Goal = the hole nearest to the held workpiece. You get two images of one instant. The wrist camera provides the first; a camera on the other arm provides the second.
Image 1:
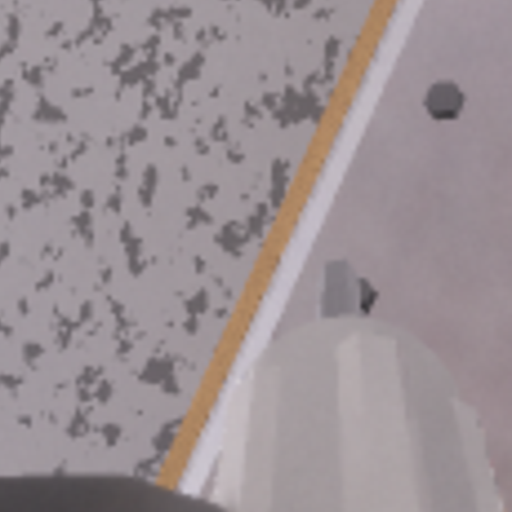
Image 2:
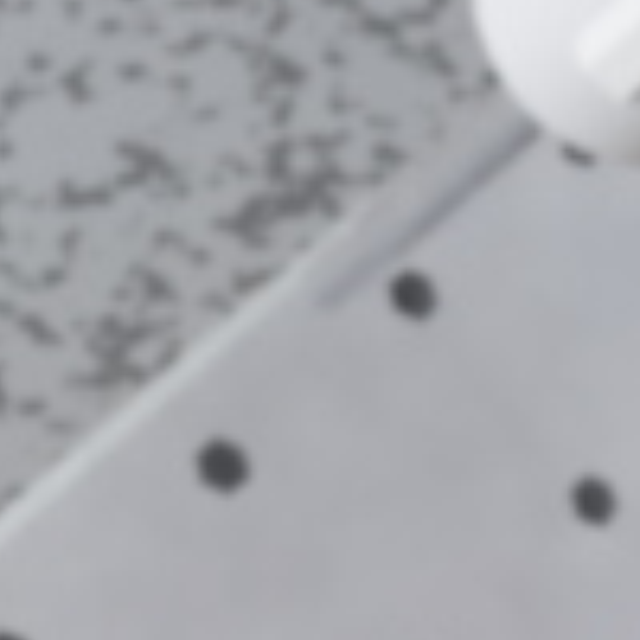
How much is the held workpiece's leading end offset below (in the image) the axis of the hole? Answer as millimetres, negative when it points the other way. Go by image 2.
-7.6
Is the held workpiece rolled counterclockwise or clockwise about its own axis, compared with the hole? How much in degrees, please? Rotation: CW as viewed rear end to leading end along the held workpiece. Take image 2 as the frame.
Can't tell exactly from this view: probably between 2° counterclockwise and 30° counterclockwise. A closer look or another angle would help.
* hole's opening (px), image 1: (355, 296)
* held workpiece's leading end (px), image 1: (337, 278)
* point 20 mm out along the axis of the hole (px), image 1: (360, 354)
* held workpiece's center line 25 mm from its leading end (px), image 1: (341, 359)
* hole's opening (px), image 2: (222, 466)
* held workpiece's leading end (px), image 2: (324, 286)
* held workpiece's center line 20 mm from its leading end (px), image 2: (443, 178)
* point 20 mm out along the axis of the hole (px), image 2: (322, 384)
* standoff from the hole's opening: 19.4 mm
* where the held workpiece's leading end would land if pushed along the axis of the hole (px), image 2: (228, 373)
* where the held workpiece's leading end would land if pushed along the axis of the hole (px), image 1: (335, 229)
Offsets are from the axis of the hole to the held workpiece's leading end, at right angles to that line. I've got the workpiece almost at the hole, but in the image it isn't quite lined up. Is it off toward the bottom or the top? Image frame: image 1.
top
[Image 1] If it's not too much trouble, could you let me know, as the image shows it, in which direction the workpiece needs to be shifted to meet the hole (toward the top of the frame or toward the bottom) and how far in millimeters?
Toward the bottom of the frame, 7.3 mm
